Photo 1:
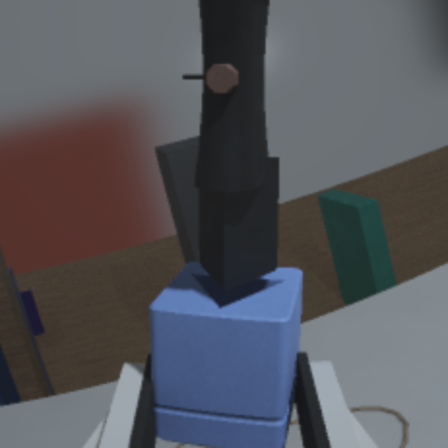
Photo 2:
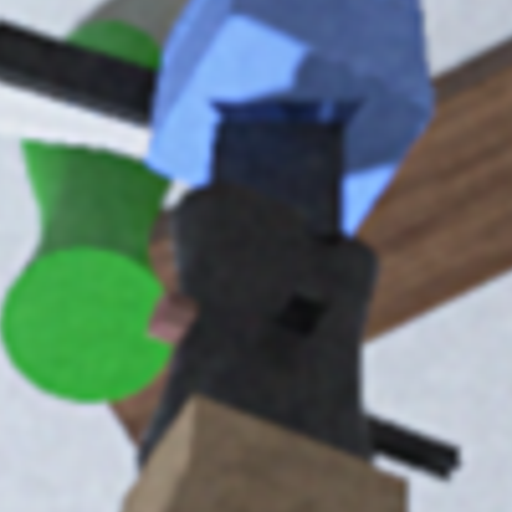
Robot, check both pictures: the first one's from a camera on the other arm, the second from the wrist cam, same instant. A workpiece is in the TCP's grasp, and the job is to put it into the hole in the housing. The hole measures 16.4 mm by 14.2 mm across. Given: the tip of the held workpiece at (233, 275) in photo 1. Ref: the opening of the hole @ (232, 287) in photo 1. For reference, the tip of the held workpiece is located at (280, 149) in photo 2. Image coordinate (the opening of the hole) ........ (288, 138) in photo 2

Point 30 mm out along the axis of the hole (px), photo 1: (234, 106)
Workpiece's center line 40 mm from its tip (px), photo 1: (235, 28)
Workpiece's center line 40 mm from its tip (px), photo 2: (266, 418)
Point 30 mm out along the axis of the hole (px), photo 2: (279, 325)
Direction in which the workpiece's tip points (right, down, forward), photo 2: [0.02, -0.40, 0.92]
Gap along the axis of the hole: 2.3 mm
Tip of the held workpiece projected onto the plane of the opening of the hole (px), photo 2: (280, 137)
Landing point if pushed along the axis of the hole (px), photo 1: (233, 288)
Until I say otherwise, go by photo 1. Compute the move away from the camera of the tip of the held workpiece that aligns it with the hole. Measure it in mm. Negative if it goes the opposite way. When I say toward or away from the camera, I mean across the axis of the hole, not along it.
0.7
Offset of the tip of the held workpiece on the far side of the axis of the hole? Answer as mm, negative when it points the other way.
-0.7
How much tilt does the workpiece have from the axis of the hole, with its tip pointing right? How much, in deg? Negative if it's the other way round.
0
